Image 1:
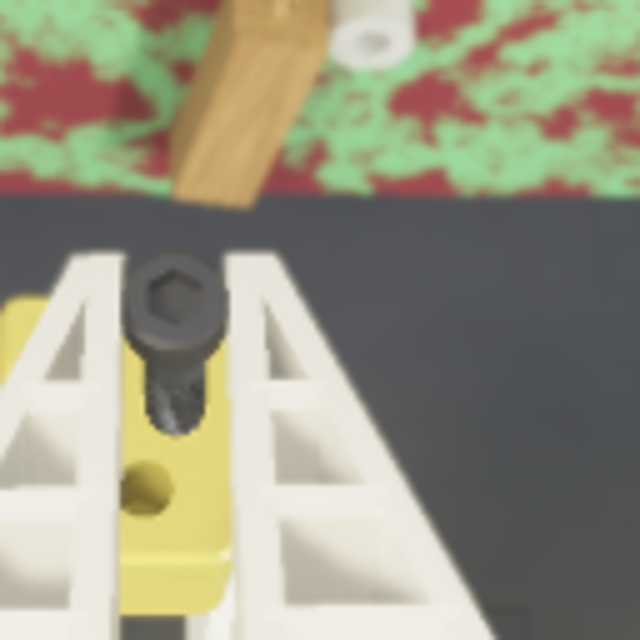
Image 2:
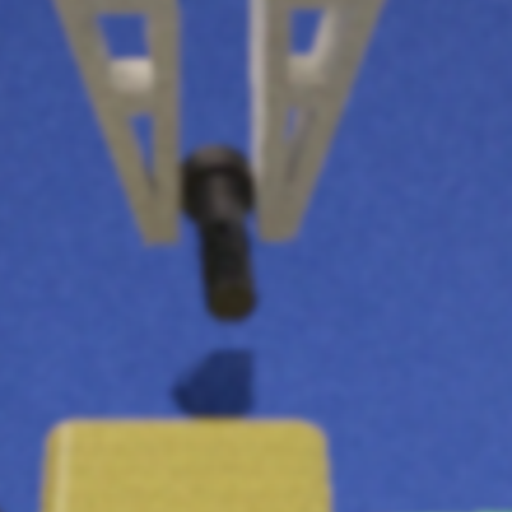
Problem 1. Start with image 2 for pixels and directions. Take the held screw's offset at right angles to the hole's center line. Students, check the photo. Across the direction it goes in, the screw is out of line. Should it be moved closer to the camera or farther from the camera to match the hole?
Farther
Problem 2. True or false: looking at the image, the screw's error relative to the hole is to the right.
True
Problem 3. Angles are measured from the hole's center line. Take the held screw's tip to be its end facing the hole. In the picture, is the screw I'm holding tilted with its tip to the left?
No
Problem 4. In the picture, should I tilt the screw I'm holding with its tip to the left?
Yes
